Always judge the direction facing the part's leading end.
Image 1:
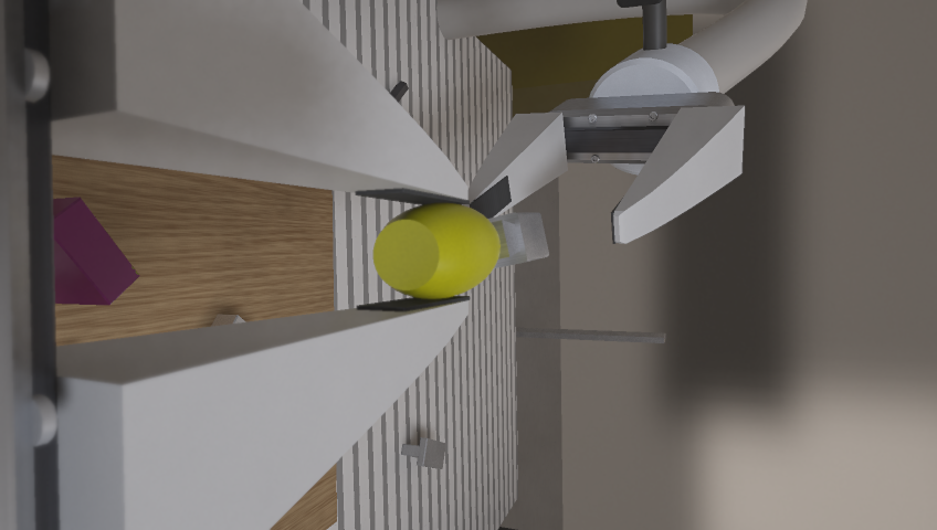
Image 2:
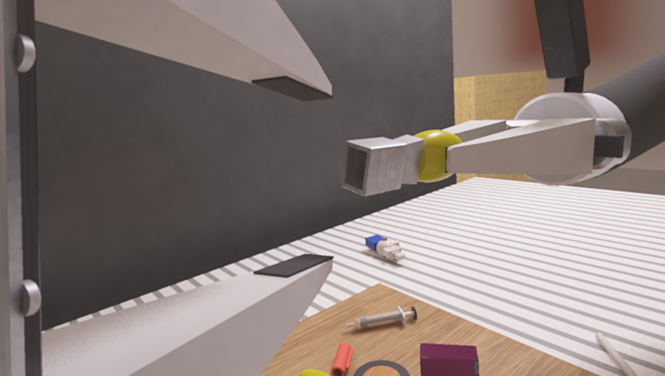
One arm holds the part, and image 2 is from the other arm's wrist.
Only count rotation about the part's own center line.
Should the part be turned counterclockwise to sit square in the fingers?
Yes
